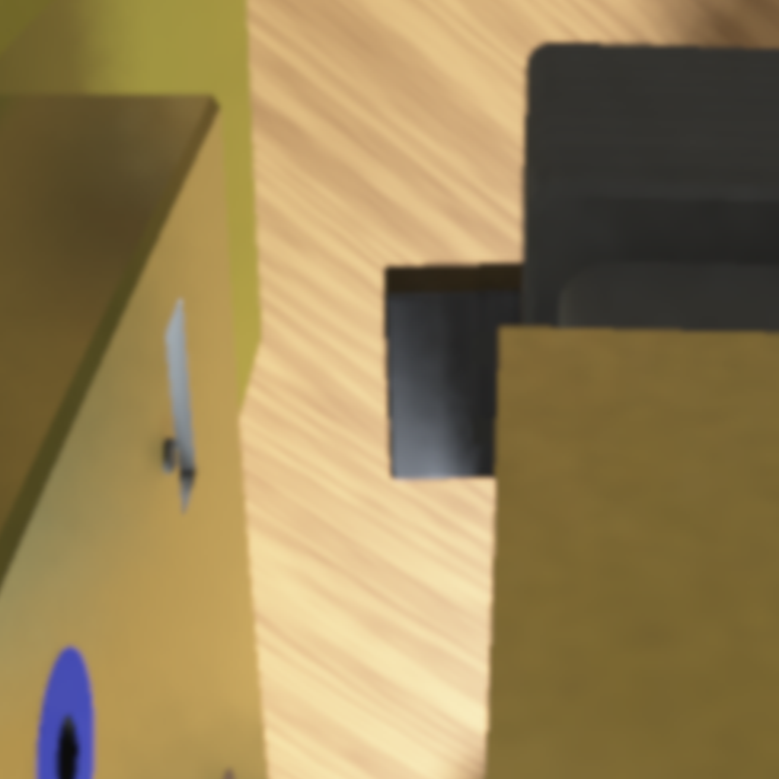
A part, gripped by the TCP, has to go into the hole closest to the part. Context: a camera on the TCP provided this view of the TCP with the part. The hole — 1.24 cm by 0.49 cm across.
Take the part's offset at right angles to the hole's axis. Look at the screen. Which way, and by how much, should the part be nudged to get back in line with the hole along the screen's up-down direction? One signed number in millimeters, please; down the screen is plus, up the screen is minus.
+2 mm
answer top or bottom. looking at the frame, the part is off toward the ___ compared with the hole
top
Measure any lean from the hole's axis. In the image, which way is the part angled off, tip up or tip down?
Tip down
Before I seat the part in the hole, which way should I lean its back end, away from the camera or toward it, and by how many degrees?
Toward the camera, by 2 degrees.
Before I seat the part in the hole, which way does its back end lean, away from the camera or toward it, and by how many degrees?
Away from the camera, by 2 degrees.
